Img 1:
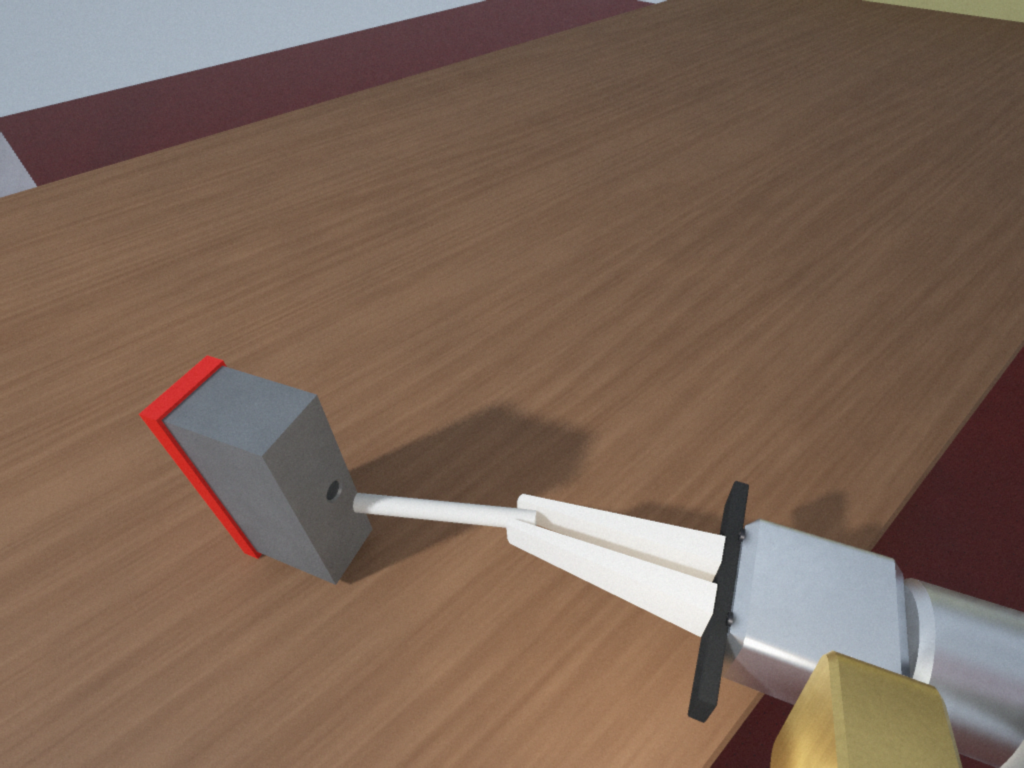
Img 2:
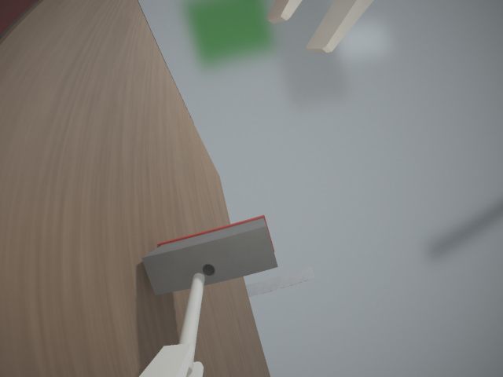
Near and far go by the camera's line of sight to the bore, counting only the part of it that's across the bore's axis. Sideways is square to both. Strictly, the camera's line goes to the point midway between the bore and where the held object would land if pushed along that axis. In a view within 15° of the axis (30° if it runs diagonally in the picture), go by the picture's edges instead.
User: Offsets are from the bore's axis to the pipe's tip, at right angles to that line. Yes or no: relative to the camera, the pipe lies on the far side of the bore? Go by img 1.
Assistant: Yes
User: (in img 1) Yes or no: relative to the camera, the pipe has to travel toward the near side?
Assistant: Yes
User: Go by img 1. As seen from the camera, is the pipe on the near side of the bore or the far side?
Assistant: far
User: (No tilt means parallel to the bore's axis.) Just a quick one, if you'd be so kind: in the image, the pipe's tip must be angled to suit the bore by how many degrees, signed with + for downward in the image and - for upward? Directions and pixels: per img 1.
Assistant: -13°
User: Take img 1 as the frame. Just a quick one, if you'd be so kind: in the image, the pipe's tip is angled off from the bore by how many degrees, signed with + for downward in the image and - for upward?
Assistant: +13°
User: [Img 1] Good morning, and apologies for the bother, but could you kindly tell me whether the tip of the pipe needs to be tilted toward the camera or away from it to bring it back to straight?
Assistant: Away
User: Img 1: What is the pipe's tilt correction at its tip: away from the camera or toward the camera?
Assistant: The tip needs 6° away from the camera.
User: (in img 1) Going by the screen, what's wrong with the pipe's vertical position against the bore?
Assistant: It's low
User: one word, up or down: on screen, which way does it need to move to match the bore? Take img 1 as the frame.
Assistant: up
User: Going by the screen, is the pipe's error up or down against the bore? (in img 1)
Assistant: The error is down on the screen.
